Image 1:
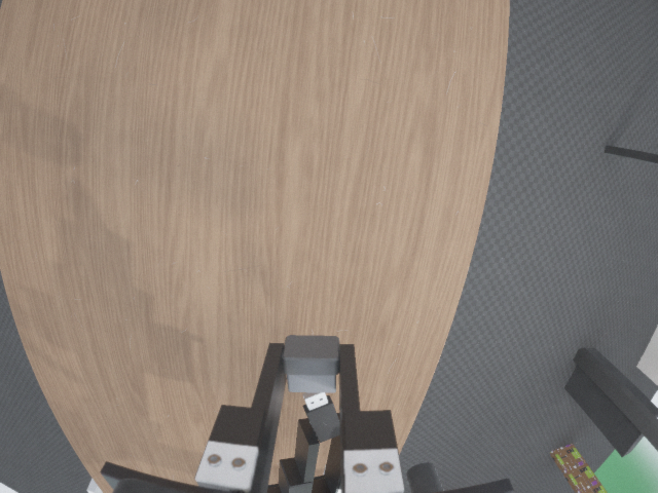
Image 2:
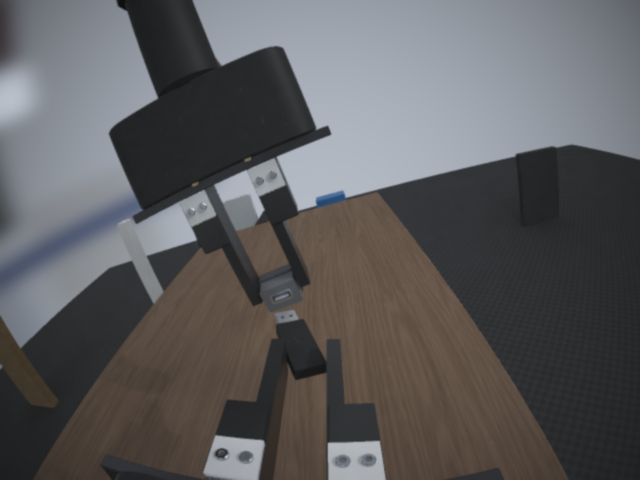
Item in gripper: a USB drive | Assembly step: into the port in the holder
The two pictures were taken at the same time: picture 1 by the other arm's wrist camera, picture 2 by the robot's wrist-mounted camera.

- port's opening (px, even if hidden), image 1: [312, 381]
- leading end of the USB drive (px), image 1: [313, 392]
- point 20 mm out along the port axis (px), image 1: [313, 406]
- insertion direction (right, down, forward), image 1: [0.00, -0.94, -0.35]
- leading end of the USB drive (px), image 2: [284, 314]
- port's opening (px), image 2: [281, 296]
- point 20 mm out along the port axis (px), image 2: [282, 313]
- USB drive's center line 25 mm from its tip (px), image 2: [296, 339]
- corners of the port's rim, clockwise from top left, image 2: [271, 297], [288, 290], [291, 296], [274, 303]
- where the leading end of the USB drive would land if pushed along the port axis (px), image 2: [284, 302]
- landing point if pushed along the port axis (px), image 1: [312, 375]

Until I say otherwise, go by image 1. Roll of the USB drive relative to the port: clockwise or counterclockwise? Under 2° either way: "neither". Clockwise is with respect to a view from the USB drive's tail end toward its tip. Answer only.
clockwise

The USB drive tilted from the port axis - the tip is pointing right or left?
left

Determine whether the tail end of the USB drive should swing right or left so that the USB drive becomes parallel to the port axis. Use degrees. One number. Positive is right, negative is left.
-11

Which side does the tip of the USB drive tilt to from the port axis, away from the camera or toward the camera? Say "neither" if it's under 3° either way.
toward

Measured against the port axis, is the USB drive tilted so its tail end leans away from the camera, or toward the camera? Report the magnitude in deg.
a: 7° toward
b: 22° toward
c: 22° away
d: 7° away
d

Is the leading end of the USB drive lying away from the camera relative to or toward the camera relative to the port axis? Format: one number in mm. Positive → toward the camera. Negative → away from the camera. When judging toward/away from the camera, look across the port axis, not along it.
-5

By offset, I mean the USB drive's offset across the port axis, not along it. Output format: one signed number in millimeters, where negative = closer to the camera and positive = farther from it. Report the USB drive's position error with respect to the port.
5

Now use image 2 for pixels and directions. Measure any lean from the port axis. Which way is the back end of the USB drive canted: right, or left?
It's canted right.

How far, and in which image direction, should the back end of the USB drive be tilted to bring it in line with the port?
13° to the left
